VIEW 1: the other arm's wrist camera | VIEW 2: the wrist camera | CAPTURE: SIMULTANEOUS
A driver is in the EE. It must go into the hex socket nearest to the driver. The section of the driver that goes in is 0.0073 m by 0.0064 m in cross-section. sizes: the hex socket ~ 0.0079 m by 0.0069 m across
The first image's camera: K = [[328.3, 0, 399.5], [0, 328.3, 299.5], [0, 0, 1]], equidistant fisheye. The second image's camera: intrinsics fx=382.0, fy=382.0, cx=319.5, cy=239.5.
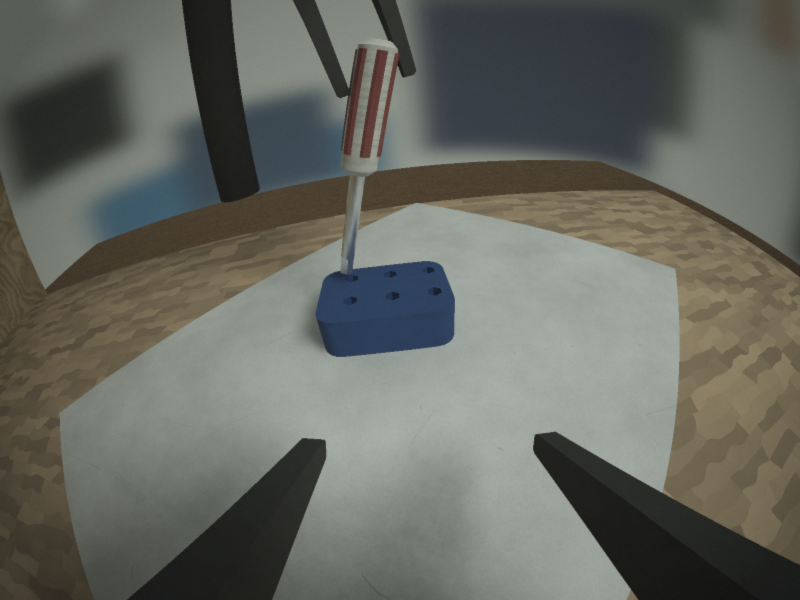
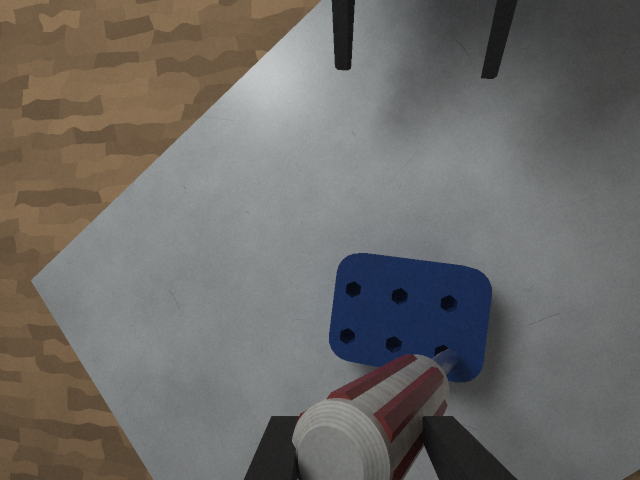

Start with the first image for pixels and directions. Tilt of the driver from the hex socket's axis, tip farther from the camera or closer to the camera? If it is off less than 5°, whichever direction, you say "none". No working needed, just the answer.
Farther

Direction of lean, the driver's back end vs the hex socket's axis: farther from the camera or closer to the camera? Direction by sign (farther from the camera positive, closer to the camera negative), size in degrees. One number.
-7

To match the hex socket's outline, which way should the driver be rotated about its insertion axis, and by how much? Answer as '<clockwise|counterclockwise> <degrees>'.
clockwise 7

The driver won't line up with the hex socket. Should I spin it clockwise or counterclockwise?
Spin it 7° clockwise.

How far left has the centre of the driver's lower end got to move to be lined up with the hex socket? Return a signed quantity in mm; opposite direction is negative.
-2

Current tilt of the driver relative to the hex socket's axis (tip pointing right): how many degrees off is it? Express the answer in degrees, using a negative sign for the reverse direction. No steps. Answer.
-14
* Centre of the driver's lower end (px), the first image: (346,271)
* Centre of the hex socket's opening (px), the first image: (352,278)
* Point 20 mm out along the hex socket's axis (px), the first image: (346,246)
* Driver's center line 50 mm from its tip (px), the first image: (356,185)
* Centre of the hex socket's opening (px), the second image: (442,353)
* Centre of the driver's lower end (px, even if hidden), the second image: (449,356)
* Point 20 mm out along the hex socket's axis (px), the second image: (447,367)
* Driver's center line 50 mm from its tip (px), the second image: (425,379)
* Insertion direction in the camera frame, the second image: [0.23, 0.03, 0.97]
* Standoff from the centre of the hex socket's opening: 5 mm
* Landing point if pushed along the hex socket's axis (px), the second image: (448,353)
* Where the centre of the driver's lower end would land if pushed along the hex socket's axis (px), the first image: (347,279)

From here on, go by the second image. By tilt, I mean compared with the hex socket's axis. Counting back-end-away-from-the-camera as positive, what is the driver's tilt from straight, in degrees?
-11 degrees

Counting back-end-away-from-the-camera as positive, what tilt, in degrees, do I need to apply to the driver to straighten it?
11 degrees
